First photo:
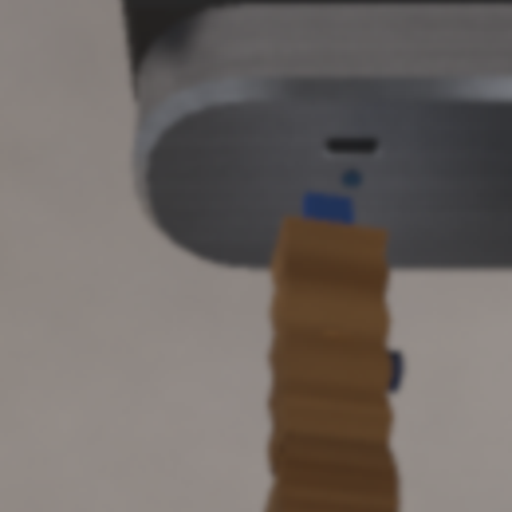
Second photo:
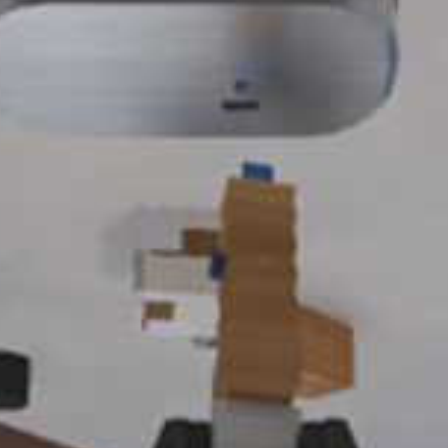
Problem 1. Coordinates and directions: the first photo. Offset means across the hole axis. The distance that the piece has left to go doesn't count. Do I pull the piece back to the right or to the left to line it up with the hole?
right
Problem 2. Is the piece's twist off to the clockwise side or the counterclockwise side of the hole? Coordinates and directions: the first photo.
clockwise
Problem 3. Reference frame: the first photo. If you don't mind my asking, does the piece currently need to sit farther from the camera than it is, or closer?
farther
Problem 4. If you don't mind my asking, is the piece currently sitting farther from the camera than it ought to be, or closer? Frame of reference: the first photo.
closer
